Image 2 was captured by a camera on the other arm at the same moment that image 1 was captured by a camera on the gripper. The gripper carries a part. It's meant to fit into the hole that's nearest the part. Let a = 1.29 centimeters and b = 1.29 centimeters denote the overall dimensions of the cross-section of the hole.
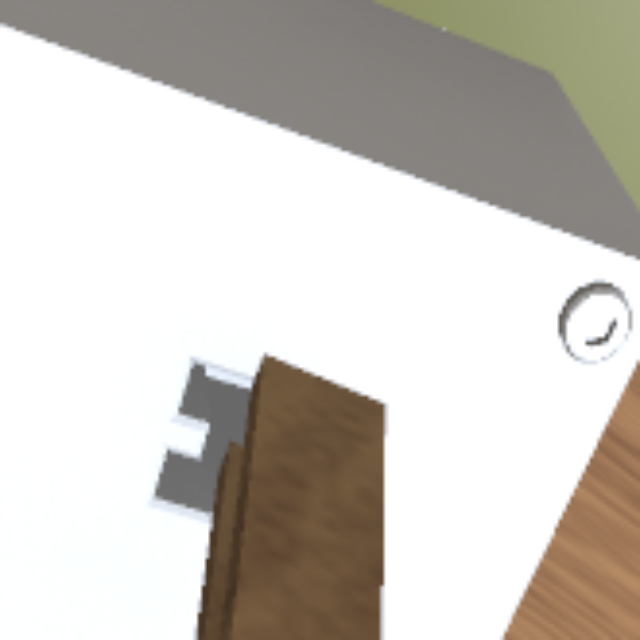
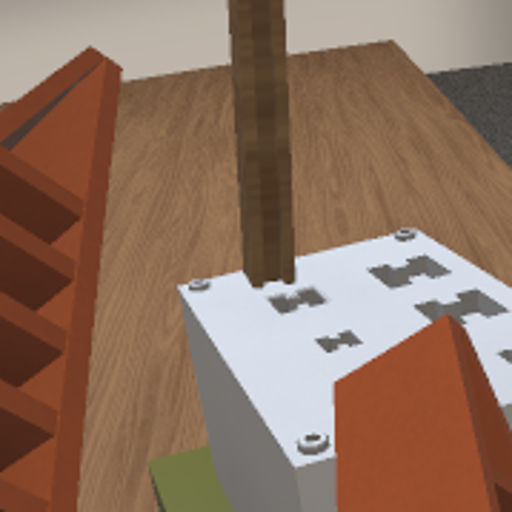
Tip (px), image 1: [300, 435]
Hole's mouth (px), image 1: [238, 455]
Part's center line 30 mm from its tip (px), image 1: [285, 628]
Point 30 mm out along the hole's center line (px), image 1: [255, 621]
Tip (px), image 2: [269, 279]
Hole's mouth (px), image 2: [297, 299]
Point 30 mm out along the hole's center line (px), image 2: [280, 189]
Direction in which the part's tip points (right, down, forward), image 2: [0.05, 0.92, 0.38]
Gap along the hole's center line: 6 mm
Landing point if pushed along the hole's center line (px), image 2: [272, 300]
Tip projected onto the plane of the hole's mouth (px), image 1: [295, 406]
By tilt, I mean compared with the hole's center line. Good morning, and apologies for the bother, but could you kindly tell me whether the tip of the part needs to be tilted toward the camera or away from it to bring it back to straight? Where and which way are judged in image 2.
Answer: Toward
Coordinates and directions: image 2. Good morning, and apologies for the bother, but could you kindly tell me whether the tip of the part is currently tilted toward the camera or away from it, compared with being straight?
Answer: Away
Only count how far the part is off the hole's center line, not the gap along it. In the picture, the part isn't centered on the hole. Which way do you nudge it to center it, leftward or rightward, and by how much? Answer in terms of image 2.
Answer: Rightward, 6 mm
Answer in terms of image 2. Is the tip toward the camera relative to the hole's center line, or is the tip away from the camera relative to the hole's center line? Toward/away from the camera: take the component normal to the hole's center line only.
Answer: Away
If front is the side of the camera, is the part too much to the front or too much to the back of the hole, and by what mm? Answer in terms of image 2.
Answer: Too much to the back, 2 mm.
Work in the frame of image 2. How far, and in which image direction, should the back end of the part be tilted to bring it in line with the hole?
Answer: 6° to the left
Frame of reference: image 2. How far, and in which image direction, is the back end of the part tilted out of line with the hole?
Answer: 6° to the right
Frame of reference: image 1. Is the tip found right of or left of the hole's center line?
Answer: Right
